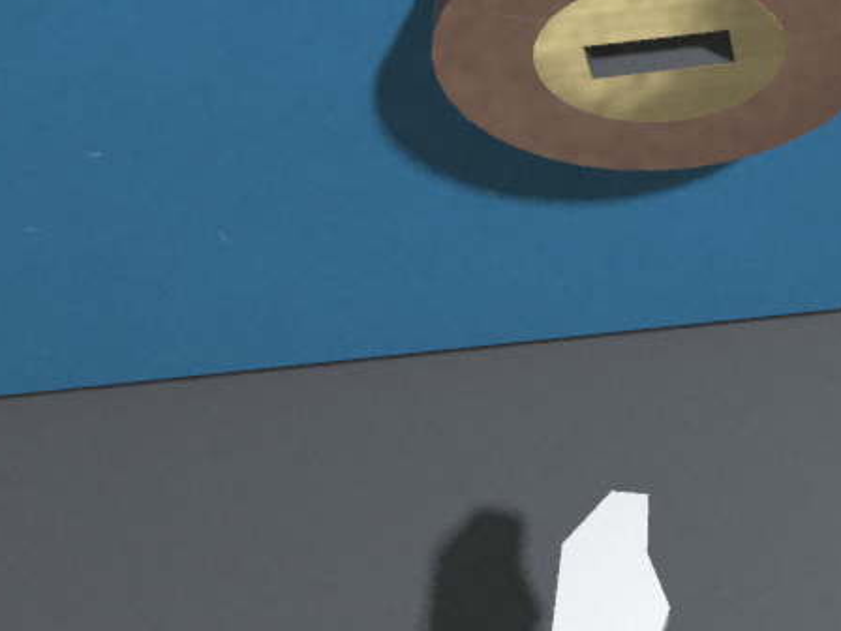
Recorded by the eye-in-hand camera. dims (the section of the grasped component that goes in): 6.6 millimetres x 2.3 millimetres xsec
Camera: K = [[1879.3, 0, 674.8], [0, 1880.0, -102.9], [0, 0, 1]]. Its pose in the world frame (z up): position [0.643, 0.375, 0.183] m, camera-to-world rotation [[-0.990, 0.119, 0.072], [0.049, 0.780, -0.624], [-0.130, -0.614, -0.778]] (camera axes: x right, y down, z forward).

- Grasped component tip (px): (630, 499)
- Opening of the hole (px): (659, 54)
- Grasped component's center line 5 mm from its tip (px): (620, 594)
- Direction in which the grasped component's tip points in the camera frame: [0.09, -0.83, 0.56]
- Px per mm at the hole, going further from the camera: 11.3
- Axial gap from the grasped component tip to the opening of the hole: 14 mm
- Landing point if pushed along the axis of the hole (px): (622, 268)
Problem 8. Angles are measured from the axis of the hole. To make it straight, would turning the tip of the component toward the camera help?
No
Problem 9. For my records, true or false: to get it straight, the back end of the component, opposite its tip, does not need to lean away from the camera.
True
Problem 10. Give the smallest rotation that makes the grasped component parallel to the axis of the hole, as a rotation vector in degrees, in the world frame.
[4, 0, 8]
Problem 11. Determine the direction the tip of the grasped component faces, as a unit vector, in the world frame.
[-0.14, -0.99, 0.06]
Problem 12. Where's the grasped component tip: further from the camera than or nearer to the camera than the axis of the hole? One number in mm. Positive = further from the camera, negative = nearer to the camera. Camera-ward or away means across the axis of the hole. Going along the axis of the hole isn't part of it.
22
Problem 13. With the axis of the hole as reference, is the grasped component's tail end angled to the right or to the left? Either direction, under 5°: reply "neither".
Left
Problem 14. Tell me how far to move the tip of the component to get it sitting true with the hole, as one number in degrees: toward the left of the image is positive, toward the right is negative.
8°
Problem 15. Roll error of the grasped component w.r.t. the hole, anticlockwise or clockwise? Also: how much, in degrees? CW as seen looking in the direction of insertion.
8° clockwise
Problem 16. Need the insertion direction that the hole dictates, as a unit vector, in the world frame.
[0.00, -1.00, 0.00]
